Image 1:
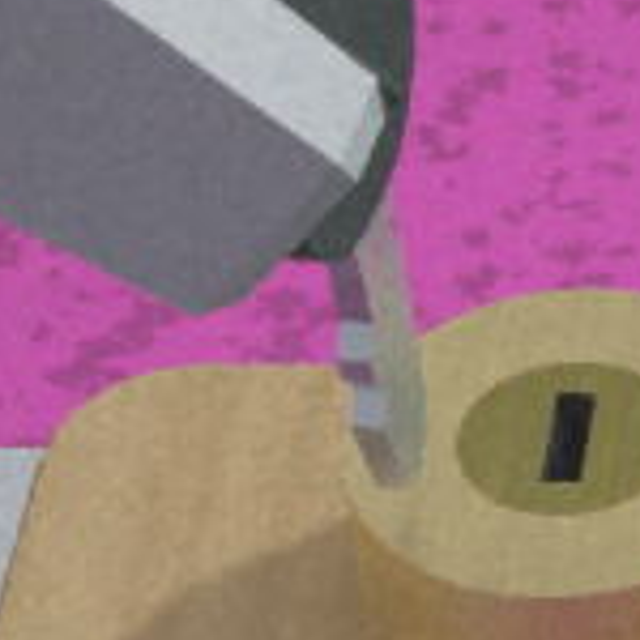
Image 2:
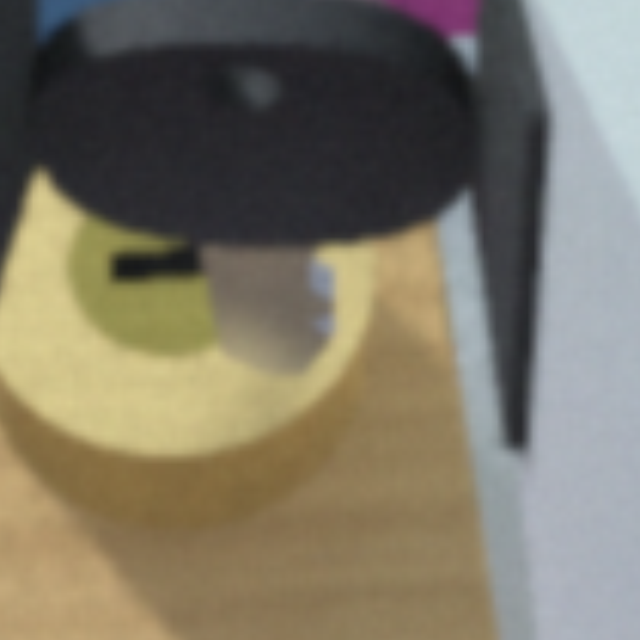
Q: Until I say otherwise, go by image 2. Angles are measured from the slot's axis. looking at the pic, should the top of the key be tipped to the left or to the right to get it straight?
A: right
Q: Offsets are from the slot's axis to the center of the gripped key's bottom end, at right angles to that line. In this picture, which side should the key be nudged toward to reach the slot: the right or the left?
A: It should be nudged toward the left.
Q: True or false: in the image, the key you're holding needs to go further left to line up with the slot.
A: True
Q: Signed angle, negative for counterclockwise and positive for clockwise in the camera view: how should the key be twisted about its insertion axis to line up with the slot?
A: -7°
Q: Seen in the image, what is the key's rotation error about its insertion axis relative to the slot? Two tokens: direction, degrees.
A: clockwise 7
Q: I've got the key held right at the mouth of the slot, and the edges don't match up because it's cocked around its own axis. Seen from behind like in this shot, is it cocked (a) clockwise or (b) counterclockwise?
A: a
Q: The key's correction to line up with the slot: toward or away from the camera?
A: Away
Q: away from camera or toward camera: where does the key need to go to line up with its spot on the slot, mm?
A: away from camera, 8.3 mm
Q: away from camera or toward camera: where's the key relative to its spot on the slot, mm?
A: toward camera, 8.3 mm
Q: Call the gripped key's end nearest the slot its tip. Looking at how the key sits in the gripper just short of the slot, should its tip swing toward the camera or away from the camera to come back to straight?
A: Its tip should swing 3° toward the camera.
